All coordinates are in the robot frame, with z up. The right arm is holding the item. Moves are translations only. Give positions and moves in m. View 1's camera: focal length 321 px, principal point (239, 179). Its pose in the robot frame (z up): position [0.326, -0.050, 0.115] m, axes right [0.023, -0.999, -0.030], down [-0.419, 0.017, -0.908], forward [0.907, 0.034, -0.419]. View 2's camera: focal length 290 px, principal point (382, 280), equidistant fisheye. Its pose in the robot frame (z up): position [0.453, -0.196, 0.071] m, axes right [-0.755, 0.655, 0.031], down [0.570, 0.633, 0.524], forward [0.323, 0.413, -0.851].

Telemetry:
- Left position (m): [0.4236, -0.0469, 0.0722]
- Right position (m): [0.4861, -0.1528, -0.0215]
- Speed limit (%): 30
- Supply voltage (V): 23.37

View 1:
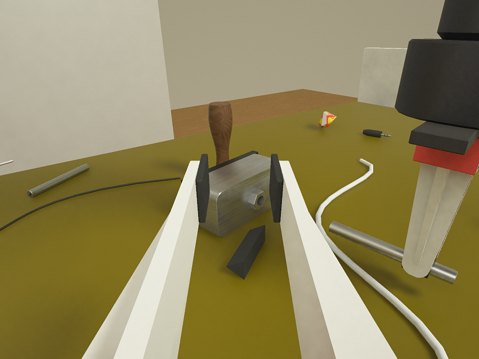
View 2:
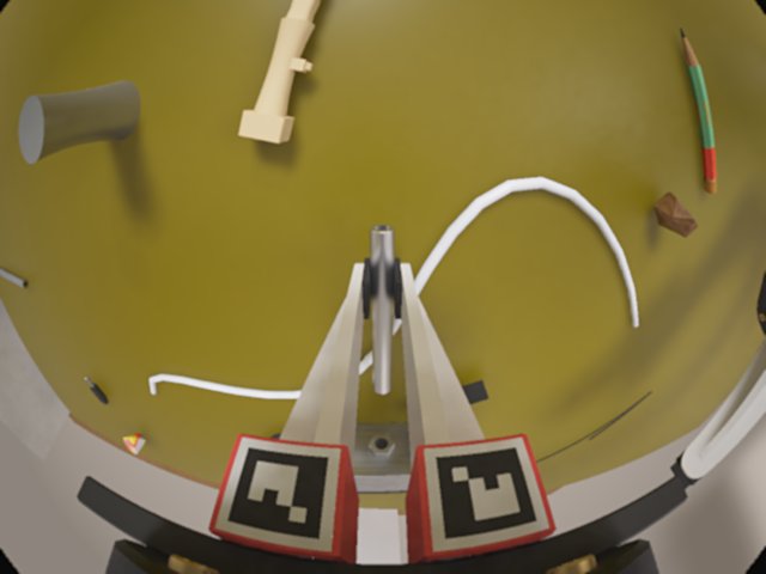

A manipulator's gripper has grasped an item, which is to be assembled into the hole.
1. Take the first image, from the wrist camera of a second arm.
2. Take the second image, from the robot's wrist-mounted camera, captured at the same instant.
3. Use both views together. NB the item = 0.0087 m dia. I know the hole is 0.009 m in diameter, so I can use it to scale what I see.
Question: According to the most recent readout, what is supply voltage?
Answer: 23.37 V

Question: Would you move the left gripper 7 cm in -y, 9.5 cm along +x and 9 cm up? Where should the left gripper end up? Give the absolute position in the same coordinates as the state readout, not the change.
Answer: [0.5186, -0.1169, 0.1622]
